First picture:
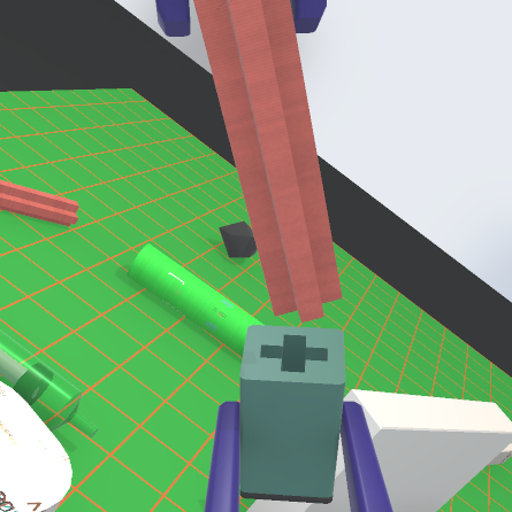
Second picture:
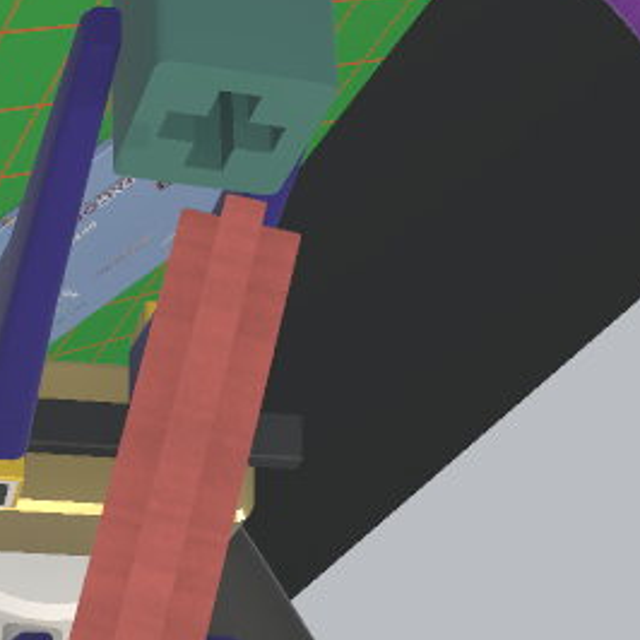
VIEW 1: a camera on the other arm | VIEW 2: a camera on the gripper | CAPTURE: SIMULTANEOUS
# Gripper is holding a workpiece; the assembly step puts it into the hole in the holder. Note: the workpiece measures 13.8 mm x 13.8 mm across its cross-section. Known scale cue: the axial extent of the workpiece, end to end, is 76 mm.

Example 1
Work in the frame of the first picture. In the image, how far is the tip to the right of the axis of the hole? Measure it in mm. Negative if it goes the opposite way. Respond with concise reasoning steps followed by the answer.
Tip at (306, 302), hole at (293, 352)
Gap along the axis ≈ 12.4 mm
Pushed straight in, it lands at (303, 354)
Its miss has a component of 9.5 px to the right
Scale that way ≈ 4.74 px/mm
Offset = 9.5 / 4.74 = 2.0 mm
Final answer: 2.0
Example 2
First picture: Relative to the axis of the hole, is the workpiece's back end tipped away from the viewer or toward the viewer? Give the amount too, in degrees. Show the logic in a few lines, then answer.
If it were straight, the workpiece would be seen about 61° from end-on
It's seen about 57° from end-on
Its back end leans 61 - 57 = 4° toward the viewer, so its tip points away from the viewer
Final answer: toward, 4 degrees
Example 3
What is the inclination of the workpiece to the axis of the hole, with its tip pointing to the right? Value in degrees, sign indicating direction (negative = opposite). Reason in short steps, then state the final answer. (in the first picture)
Tip at (306, 302)
50 mm back along its center line: (248, 35)
If it were straight, that would be at (324, 22)
The difference has a component of 74.3 px to the left
At about 6.41 px/mm, that's 74.3 / 6.41 = 11.6 mm
Its back end leans asin(11.6 / 50) = 13° that way, so its tip points to the right
Final answer: 13
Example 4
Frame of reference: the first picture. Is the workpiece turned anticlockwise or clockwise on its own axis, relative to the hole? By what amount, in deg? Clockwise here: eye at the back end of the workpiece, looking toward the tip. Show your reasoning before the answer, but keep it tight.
Across its tip, its midline runs from (273, 311) to (340, 293)
Matched to the hole, that would run from (272, 307) to (341, 297)
So it's rolled about 12° anticlockwise
Final answer: anticlockwise, 12 degrees
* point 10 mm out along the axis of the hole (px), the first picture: (296, 311)
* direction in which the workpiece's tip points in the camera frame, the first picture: [0.23, 0.74, 0.63]
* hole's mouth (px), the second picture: (221, 132)
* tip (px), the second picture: (239, 229)
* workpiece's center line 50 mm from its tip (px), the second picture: (138, 635)
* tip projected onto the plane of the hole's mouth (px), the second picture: (236, 137)
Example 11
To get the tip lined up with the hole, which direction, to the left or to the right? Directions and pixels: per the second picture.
left
